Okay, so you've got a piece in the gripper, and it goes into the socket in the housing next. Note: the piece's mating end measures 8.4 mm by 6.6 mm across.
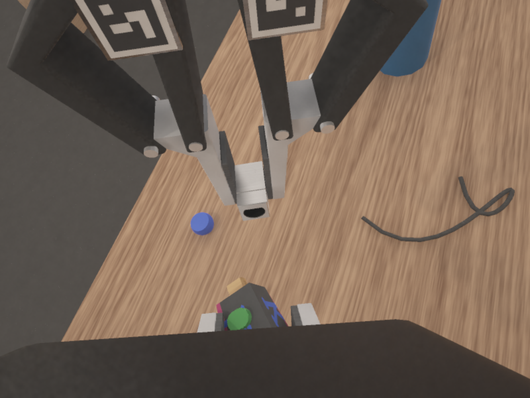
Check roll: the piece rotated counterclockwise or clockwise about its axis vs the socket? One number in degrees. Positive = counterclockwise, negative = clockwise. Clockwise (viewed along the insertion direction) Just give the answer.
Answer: 23
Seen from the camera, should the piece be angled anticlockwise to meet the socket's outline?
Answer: No
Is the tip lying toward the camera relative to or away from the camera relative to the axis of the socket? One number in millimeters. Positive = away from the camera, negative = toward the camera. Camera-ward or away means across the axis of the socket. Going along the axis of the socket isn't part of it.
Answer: 6.5
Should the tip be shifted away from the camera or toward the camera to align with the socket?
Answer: Toward
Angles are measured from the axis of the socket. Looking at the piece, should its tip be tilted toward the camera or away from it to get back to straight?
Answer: toward
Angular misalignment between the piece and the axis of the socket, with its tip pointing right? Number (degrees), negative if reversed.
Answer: -18
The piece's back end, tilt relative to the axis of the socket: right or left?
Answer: Right
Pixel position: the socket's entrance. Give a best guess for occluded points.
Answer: (254, 212)
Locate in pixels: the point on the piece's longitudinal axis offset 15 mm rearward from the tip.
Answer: (249, 316)
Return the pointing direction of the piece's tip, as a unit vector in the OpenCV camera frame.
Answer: [-0.39, -0.72, 0.57]
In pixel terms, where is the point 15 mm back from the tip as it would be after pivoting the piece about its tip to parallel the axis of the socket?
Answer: (237, 320)
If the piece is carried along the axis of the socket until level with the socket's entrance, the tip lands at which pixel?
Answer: (232, 221)
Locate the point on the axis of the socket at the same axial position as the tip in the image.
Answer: (260, 275)
